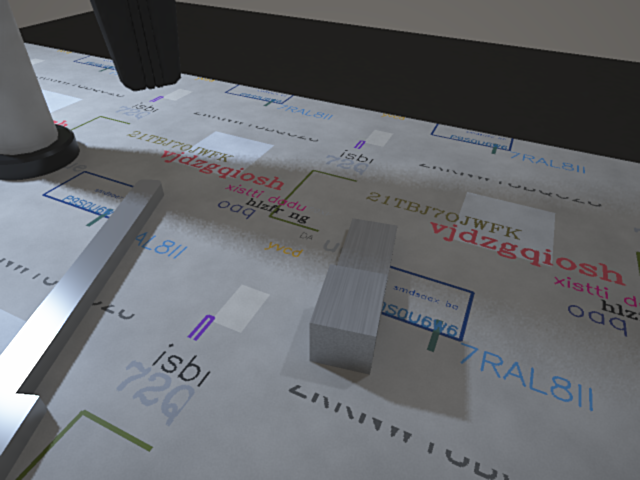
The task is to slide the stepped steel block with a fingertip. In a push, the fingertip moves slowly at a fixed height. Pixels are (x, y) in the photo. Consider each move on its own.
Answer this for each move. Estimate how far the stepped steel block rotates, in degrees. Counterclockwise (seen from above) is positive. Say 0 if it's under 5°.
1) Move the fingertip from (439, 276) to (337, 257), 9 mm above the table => 36
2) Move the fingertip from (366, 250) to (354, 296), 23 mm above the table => 0
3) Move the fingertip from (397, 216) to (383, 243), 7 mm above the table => 0
